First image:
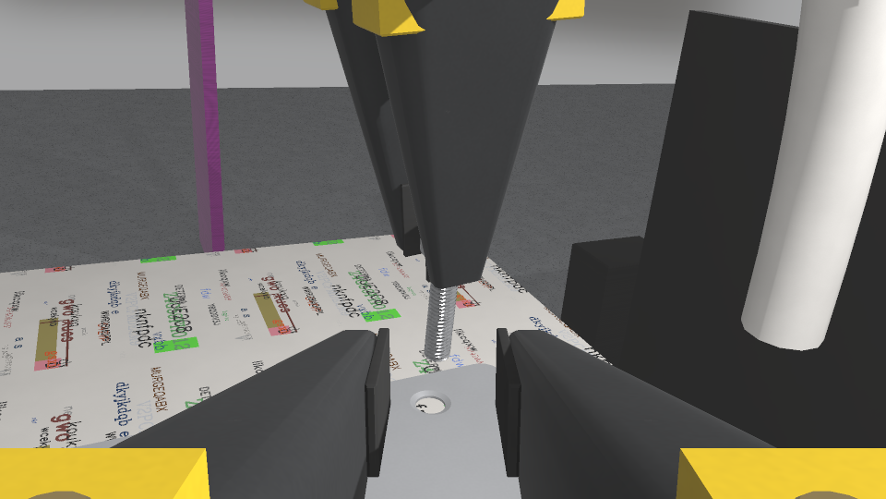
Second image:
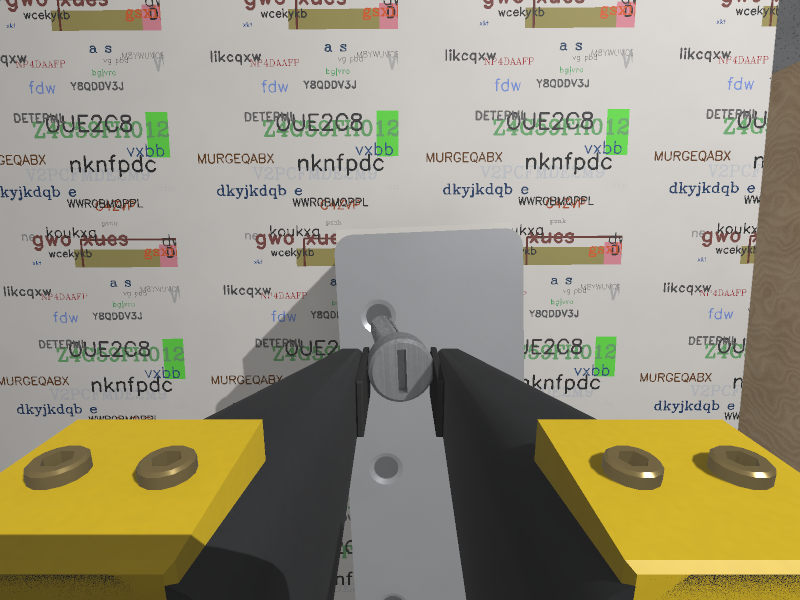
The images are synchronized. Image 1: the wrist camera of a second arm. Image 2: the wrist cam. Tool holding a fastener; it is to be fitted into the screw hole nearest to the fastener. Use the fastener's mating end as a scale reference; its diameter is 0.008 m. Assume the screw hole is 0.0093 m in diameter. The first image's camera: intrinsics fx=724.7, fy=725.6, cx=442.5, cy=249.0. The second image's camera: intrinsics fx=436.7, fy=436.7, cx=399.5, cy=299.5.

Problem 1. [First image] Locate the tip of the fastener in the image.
[436, 353]
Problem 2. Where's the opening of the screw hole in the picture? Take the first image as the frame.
[430, 402]
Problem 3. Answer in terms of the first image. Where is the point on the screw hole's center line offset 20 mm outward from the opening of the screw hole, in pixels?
[435, 346]
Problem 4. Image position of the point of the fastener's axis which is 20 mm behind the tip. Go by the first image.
[442, 299]
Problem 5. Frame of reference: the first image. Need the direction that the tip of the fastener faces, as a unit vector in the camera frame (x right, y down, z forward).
[-0.08, 0.84, 0.53]
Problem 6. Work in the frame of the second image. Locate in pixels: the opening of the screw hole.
[378, 316]
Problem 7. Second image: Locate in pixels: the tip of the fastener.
[382, 326]
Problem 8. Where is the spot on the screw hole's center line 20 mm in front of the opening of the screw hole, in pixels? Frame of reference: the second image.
[375, 326]
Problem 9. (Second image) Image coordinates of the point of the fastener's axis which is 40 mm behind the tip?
[399, 366]
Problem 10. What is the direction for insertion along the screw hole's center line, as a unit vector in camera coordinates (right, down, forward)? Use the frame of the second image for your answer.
[0.00, -0.12, 0.99]
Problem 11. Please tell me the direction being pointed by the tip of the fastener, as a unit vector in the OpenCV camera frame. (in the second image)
[-0.14, -0.17, 0.97]
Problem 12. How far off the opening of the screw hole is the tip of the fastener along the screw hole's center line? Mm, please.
18.8 mm
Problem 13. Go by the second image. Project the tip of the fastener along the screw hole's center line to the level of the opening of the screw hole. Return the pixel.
[384, 317]
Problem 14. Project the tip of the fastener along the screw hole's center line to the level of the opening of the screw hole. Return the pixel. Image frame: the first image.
[432, 406]
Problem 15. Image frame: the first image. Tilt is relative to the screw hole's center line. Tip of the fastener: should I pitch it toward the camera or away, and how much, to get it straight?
Toward, 9°
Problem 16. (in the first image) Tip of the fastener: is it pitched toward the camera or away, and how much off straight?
Away, 9°
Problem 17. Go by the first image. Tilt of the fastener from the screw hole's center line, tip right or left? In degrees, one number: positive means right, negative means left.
-1
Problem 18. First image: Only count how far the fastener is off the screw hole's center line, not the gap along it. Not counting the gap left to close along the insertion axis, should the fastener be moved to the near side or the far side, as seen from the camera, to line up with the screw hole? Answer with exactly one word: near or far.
far
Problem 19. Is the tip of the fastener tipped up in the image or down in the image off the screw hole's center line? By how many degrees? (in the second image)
up, 3°
